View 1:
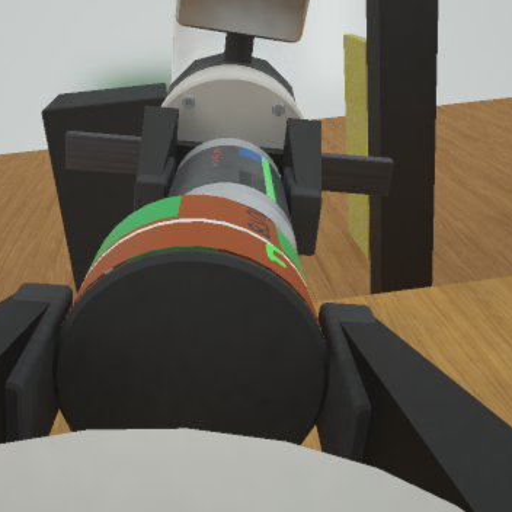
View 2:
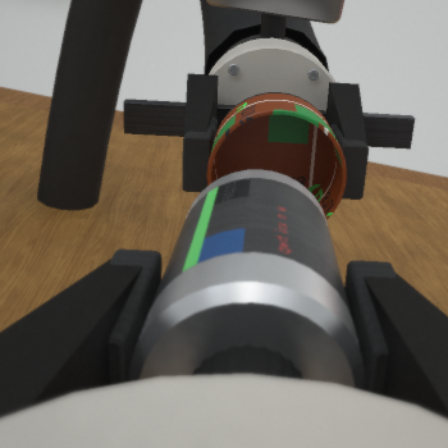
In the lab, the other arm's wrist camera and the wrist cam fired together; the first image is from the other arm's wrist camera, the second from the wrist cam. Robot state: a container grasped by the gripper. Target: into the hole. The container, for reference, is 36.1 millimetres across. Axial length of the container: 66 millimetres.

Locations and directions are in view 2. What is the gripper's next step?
Move the container 6.5 mm right and 4.6 mm toward the camera. Then guide it straight in.
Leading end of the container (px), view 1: (224, 263)
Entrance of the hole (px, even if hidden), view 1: (197, 295)
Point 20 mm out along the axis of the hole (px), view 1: (200, 252)
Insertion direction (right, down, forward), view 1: [0.01, 0.27, -0.96]
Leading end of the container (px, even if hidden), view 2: (256, 234)
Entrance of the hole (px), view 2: (277, 178)
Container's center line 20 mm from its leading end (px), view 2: (254, 276)
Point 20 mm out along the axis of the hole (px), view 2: (280, 205)
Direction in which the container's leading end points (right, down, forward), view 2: [-0.02, -0.27, 0.96]
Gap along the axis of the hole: 26.4 mm
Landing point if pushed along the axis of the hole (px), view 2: (256, 193)
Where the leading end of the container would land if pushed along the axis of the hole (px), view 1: (225, 321)

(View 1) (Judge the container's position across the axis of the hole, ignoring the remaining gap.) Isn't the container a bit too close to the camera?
No

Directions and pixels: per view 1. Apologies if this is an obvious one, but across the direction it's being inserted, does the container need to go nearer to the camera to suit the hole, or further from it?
nearer
